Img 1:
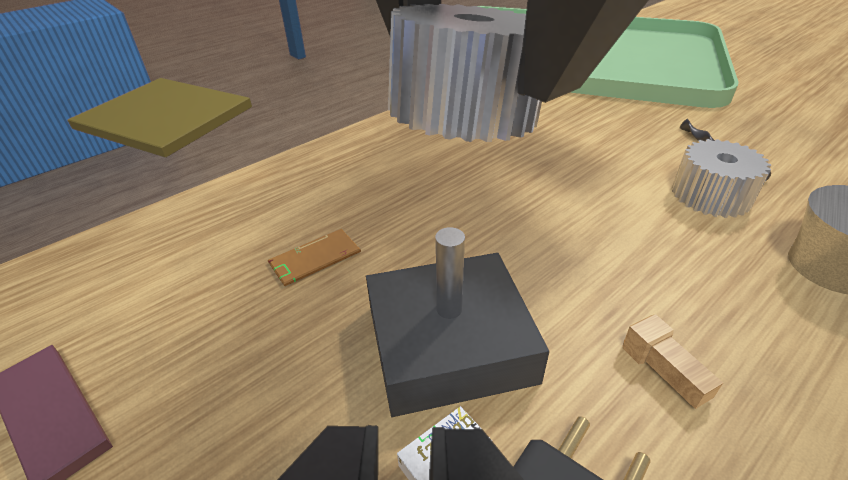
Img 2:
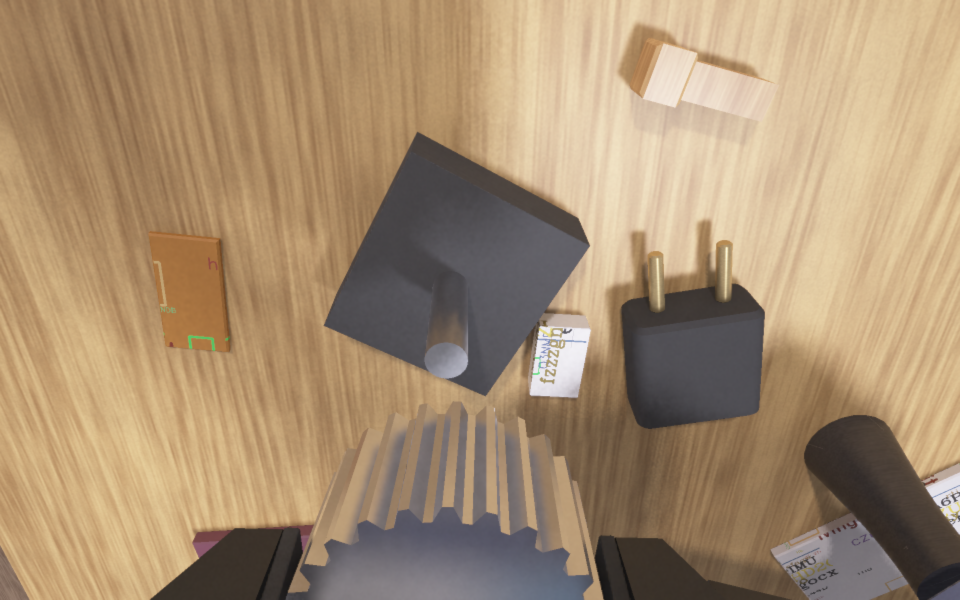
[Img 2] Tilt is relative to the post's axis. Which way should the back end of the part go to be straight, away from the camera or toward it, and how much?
Away from the camera, 9 degrees.
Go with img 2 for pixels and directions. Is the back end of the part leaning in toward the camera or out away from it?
toward
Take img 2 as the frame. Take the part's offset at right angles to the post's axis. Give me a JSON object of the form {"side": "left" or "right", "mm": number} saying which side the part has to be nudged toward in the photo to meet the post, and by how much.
{"side": "left", "mm": 2.7}
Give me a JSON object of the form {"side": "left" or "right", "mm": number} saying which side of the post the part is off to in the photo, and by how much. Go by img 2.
{"side": "right", "mm": 2.7}
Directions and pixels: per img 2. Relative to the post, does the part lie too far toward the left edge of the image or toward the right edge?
It lies too far toward the right edge.
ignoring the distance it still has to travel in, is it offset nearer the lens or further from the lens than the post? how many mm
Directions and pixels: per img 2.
nearer the lens, 1.4 mm
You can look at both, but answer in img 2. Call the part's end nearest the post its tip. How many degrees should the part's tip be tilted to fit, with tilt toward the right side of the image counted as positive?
-2°
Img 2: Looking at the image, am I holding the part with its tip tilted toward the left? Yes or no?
No
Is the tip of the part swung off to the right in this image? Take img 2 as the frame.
Yes.
